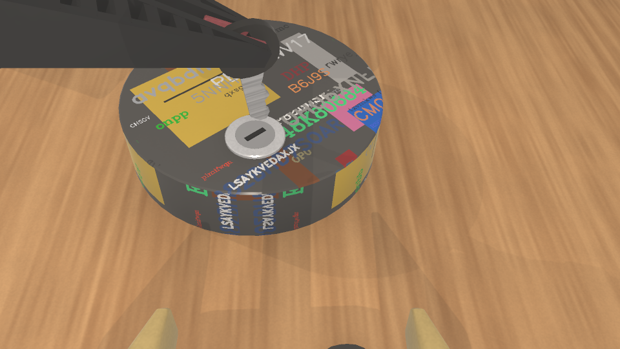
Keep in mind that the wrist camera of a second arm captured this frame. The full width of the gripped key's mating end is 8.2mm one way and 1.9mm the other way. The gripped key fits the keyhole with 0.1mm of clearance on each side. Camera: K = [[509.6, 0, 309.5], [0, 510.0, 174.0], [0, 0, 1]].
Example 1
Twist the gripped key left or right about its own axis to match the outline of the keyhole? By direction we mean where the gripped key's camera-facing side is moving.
Right
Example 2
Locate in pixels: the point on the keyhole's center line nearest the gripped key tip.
(254,121)
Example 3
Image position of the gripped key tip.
(262,117)
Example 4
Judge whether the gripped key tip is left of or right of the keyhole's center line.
Right
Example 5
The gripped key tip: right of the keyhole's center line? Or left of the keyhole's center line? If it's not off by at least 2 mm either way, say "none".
Right
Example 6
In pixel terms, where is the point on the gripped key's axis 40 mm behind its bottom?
(241,25)
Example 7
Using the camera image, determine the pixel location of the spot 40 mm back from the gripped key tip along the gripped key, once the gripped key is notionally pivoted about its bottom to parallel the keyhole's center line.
(259,15)
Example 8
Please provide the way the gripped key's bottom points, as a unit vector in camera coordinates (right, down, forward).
[0.07, 0.56, 0.82]
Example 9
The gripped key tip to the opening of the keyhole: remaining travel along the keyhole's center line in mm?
6.3 mm
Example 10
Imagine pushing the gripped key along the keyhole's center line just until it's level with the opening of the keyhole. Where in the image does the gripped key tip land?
(263,130)
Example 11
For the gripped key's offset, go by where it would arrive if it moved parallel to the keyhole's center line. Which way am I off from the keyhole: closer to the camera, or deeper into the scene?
Deeper into the scene.
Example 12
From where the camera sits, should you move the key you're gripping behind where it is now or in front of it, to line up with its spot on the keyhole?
In front
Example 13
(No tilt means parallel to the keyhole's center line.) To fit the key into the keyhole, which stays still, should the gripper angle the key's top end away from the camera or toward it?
Angle the top end 6 degrees away from the camera.
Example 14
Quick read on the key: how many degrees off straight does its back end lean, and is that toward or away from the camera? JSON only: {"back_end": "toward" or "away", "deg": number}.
{"back_end": "toward", "deg": 6}
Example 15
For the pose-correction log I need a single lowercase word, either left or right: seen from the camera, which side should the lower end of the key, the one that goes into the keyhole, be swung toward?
left
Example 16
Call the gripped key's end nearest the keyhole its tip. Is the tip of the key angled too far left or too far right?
Too far right
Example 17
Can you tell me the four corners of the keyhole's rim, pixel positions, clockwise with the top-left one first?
(243,138), (262,127), (266,130), (247,141)
